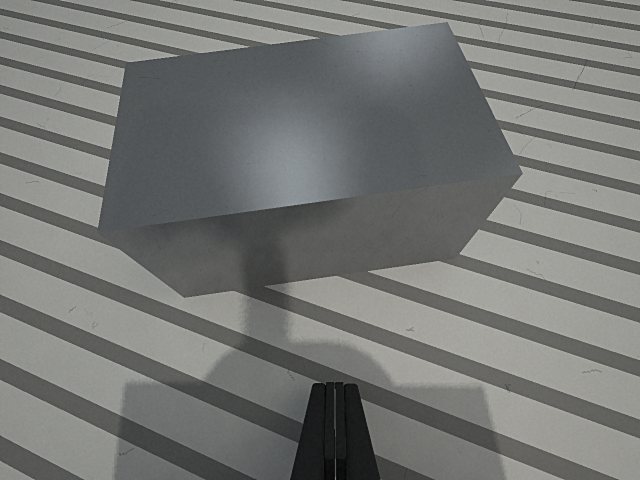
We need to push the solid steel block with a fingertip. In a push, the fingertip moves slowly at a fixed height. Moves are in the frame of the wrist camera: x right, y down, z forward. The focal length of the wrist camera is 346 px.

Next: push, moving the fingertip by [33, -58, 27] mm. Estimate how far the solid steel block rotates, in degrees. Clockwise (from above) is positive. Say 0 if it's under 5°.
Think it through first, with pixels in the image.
The push goes from [334, 394] to [419, 209].
In the image, it goes mostly up.
The center of mass is at [306, 169]. Projected to the push's height, it's at [309, 198].
The push's line passes right of the center of mass.
Pushing up, right of the center of mass, turns it counterclockwise.
Answer: -21
